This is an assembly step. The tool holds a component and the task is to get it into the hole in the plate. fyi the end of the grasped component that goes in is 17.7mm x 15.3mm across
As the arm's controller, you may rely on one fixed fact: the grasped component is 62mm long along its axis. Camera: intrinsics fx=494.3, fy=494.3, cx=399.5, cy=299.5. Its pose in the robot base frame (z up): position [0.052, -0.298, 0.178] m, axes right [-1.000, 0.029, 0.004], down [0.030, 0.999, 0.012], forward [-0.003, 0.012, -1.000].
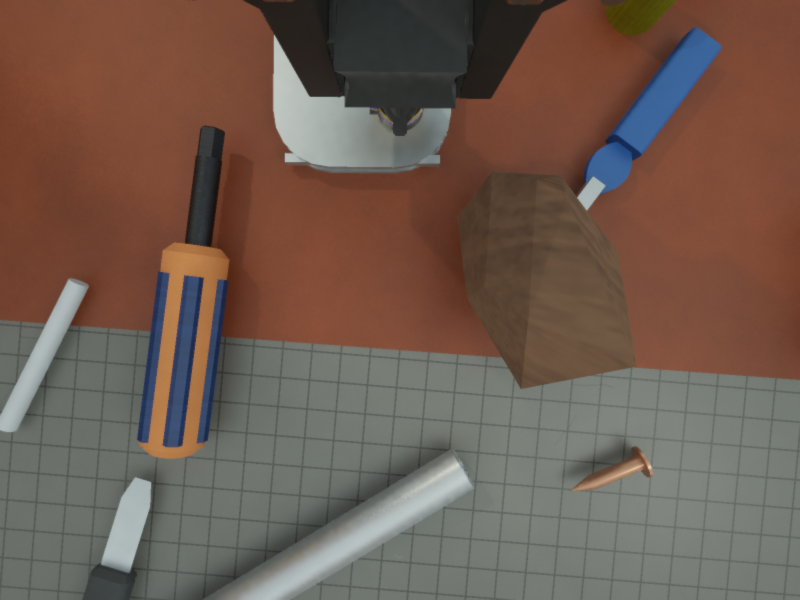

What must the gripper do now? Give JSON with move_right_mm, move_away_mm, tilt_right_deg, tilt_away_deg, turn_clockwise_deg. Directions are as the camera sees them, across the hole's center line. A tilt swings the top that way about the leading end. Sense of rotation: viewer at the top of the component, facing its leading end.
{"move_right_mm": -0.1, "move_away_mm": 0.0, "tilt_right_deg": 0, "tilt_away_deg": 0, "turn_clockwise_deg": 0}
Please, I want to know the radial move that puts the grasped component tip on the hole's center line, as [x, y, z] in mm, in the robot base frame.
[0.1, 0.0, 0.0]
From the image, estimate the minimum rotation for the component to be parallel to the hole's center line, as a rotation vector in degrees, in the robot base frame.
[0, 0, 0]
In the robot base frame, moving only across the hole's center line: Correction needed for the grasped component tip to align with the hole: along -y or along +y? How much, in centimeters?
0.0 cm
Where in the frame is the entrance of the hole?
(400, 108)
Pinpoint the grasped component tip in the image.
(400, 107)
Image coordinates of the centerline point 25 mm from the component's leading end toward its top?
(400, 75)
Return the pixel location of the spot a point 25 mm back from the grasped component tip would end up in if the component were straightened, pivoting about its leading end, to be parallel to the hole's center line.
(400, 75)
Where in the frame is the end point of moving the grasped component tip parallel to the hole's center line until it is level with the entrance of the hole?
(400, 108)
